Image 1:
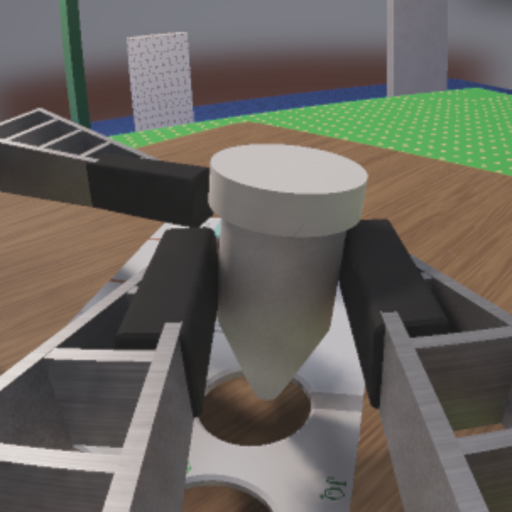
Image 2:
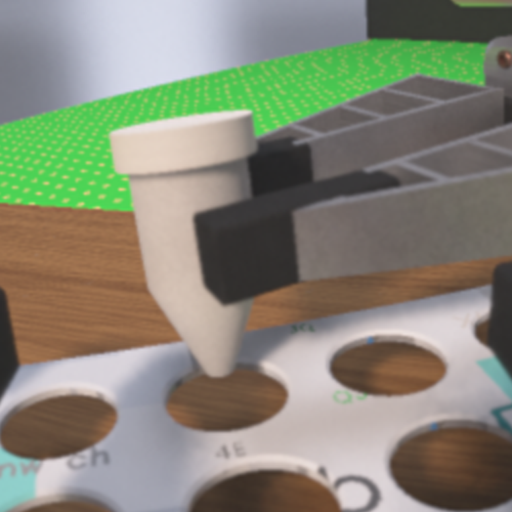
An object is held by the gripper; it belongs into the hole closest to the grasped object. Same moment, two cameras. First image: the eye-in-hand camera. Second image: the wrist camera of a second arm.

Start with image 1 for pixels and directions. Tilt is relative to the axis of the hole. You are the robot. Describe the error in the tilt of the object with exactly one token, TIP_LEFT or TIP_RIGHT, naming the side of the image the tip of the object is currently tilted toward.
TIP_LEFT

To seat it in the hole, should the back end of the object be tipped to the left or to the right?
left

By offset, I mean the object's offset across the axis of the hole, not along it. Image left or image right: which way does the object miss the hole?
Image right

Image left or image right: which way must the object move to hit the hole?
Image left
